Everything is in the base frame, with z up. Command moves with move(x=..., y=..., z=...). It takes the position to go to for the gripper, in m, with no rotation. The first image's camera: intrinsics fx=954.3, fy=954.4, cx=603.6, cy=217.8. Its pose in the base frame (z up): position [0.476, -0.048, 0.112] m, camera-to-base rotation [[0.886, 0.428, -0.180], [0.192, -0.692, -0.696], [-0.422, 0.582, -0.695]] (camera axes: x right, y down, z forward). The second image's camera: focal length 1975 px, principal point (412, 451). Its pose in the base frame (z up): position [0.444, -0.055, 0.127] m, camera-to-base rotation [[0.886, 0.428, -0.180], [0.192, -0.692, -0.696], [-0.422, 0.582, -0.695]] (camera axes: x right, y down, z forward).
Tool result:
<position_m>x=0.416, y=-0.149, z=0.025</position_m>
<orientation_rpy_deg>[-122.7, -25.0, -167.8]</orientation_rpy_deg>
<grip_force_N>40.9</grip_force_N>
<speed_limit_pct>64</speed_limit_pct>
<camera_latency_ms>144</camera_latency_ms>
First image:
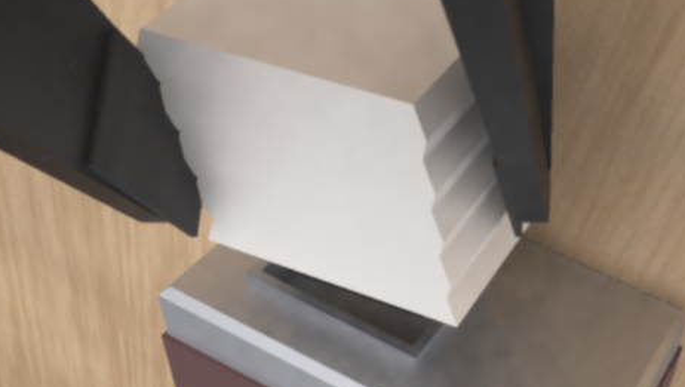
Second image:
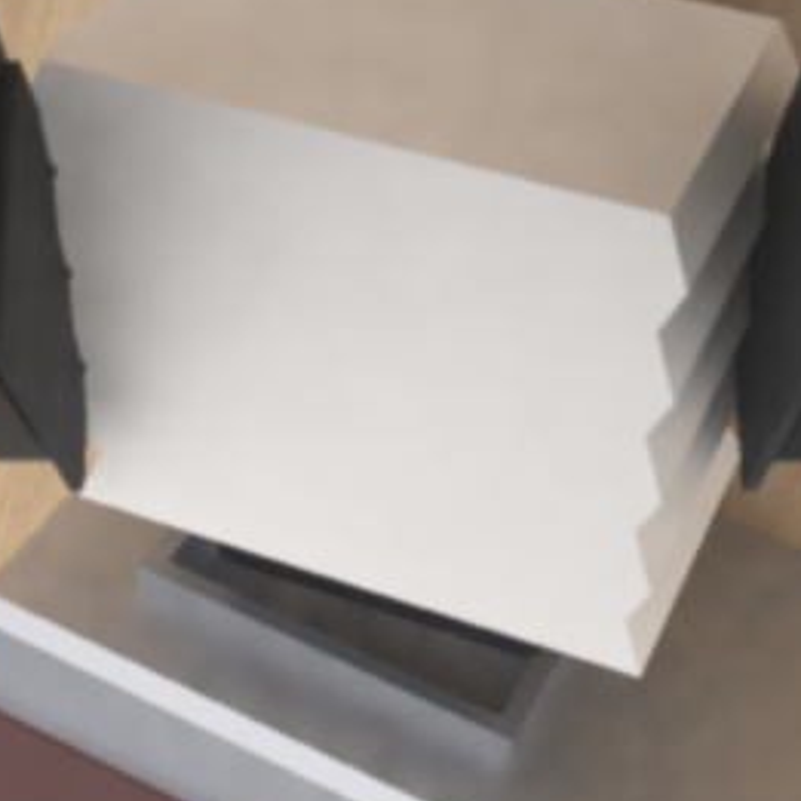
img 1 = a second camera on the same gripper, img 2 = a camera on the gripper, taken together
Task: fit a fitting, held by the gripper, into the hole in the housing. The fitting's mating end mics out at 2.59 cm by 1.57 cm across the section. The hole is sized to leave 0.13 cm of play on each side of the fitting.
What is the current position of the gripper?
x=0.416, y=-0.149, z=0.025
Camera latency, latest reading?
144 ms
